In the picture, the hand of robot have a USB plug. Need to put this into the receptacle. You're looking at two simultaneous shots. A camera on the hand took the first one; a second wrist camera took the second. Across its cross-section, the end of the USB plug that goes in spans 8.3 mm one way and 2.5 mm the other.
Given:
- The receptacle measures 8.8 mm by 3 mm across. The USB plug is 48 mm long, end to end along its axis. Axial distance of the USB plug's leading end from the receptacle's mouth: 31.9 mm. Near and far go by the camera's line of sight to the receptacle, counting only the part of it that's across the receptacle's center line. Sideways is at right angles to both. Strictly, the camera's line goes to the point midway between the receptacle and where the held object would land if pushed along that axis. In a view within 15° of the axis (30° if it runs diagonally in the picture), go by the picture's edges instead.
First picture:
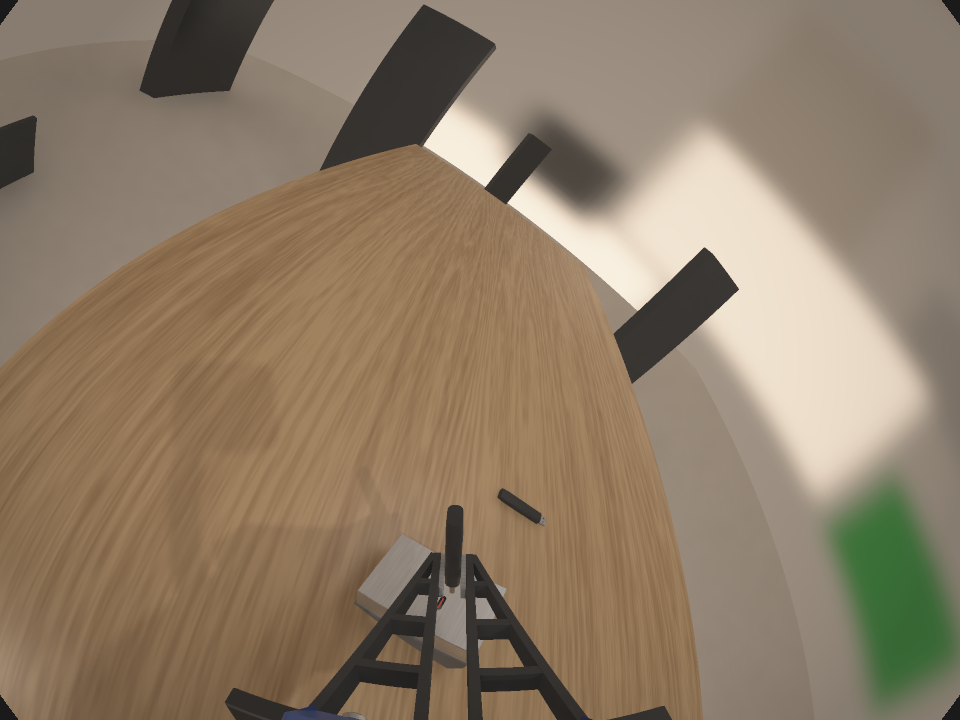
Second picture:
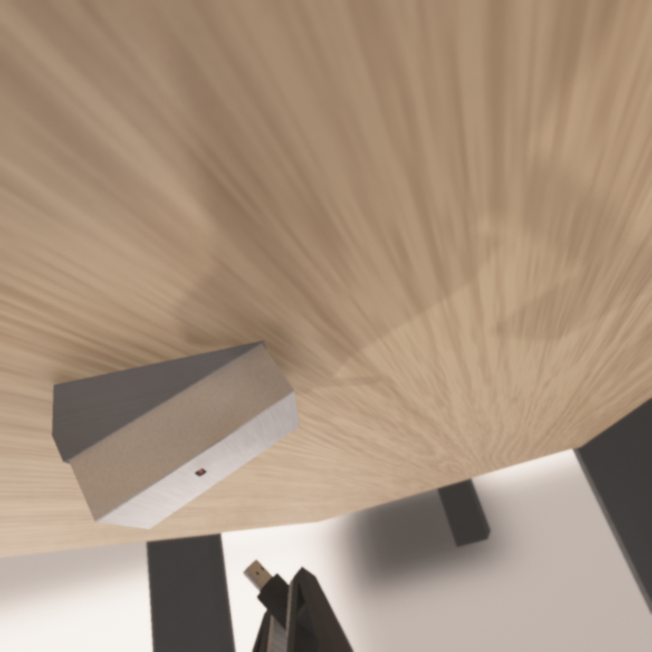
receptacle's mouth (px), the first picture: x=440, y=602
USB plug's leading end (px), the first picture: x=452, y=585
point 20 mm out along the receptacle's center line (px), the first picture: x=449, y=588
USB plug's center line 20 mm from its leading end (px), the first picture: x=453, y=560
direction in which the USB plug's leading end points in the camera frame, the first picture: [-0.07, 0.91, 0.41]
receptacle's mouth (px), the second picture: x=200, y=472
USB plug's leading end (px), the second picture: x=249, y=565
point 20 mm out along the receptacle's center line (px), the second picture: x=231, y=528
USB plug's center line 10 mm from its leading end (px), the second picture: x=274, y=592
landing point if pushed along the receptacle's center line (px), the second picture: x=197, y=470
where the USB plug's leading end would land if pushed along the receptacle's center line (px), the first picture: x=437, y=609

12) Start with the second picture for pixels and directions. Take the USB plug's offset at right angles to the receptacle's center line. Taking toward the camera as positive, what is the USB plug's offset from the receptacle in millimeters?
4.0 mm

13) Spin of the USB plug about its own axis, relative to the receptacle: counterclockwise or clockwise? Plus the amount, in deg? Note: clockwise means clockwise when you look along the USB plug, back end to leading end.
23 degrees counterclockwise

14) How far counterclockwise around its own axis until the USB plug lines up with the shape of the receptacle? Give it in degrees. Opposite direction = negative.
-23

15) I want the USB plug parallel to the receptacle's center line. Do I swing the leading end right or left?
right

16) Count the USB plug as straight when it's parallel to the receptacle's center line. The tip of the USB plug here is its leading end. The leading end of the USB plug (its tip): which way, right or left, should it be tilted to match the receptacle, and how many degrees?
Right, 13°
